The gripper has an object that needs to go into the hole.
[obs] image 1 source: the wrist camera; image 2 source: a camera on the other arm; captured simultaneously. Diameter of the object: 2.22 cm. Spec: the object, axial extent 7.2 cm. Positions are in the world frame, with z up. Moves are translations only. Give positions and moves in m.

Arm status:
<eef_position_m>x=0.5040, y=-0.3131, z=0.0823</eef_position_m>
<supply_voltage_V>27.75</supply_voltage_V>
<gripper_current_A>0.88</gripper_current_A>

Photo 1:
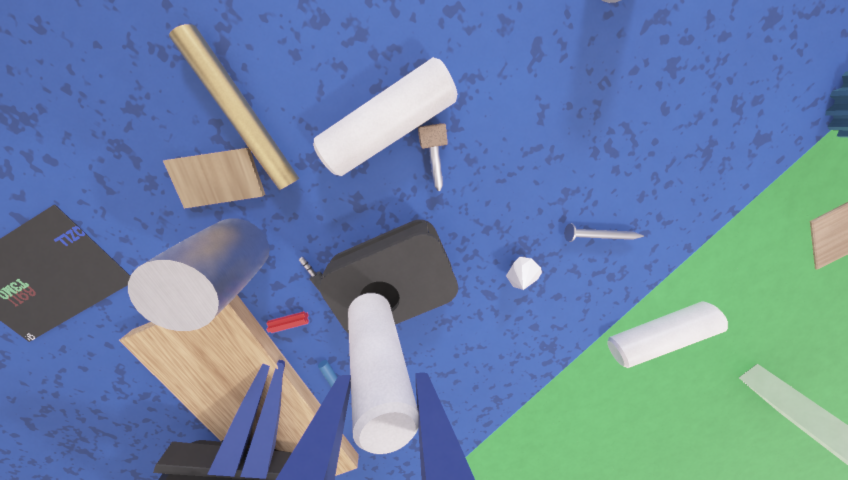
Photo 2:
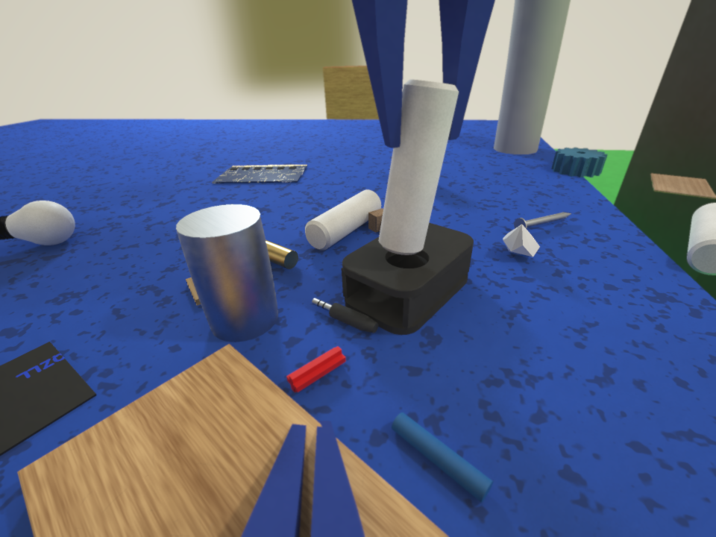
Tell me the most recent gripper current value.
0.88 A

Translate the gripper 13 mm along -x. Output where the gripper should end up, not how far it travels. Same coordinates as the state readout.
x=0.4910, y=-0.3131, z=0.0823

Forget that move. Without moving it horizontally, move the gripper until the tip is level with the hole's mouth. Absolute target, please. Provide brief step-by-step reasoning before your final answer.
Now at x=0.5040, y=-0.3131, z=0.0823
Move by x=0.0000, y=0.0000, z=-0.0079
x: 0.5040 + 0.0000 = 0.5040
y: -0.3131 + 0.0000 = -0.3131
z: 0.0823 - 0.0079 = 0.0744
=> x=0.5040, y=-0.3131, z=0.0744
